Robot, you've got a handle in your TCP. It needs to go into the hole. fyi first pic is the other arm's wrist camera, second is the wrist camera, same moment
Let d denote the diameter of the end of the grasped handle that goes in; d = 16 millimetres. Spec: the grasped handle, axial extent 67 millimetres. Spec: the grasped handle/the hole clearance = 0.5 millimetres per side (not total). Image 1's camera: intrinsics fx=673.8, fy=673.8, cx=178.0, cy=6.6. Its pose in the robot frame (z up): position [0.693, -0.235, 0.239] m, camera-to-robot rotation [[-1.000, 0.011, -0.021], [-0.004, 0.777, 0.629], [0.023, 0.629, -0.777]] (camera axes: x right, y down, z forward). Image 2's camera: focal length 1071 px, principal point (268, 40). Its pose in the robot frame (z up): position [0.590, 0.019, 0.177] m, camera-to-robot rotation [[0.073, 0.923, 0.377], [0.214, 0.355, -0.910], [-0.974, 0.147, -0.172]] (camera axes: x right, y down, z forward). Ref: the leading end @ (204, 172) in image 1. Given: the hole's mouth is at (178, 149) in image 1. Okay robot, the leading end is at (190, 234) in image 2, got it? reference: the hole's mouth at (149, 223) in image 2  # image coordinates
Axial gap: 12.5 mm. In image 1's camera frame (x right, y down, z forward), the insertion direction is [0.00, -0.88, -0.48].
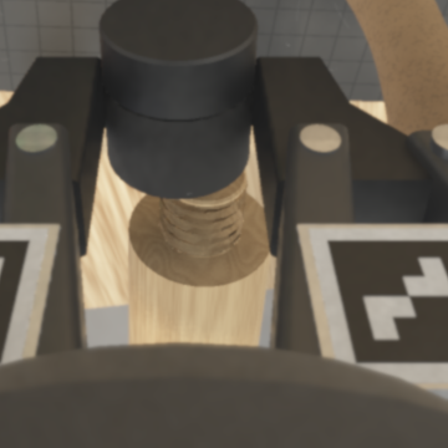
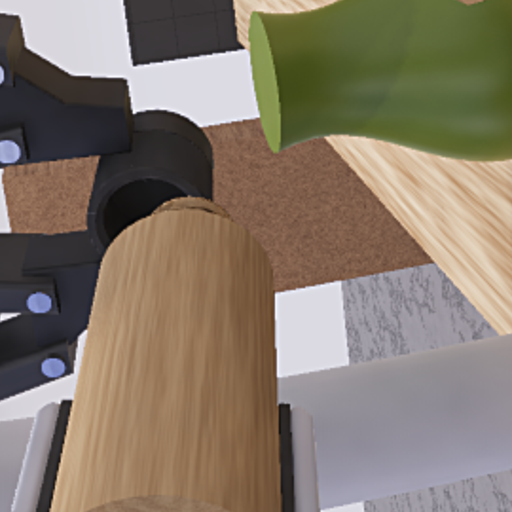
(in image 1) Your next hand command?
Shift the handle 4 mm to the left and 9 mm toward the viewer. Then slide it straight in.
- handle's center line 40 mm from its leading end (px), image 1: (194, 321)
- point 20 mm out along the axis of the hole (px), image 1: (178, 238)
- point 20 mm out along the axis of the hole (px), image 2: (141, 288)
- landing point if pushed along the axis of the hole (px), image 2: (193, 196)
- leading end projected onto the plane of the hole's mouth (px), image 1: (205, 116)
